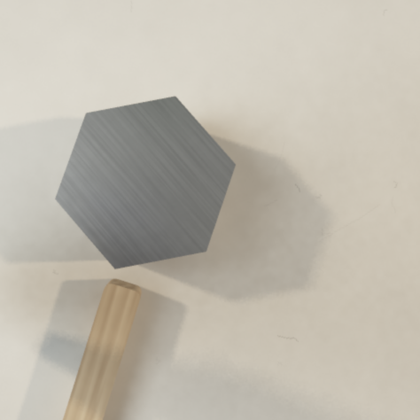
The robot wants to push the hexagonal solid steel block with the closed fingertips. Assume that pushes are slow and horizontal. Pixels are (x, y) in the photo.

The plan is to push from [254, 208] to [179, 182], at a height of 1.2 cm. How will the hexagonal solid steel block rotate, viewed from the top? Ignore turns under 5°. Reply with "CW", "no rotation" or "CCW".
CCW
